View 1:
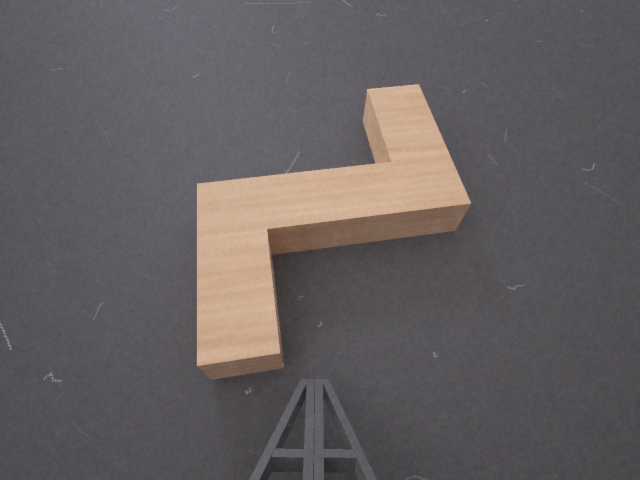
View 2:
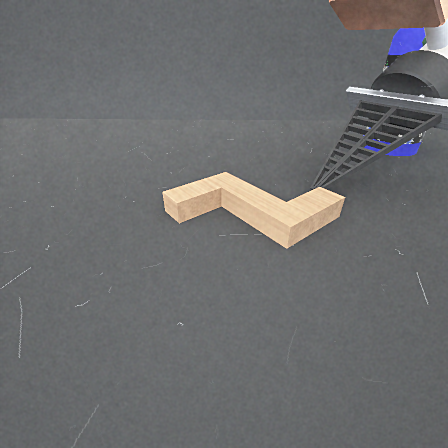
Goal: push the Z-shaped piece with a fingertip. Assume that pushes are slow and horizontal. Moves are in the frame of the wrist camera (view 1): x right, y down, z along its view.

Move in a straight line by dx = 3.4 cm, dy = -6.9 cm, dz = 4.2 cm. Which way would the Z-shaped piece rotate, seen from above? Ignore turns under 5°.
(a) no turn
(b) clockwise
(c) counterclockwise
c

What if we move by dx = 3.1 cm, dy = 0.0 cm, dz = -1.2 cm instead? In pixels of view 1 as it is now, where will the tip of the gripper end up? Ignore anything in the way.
[433, 402]

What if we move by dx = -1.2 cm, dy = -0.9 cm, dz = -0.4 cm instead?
[271, 359]
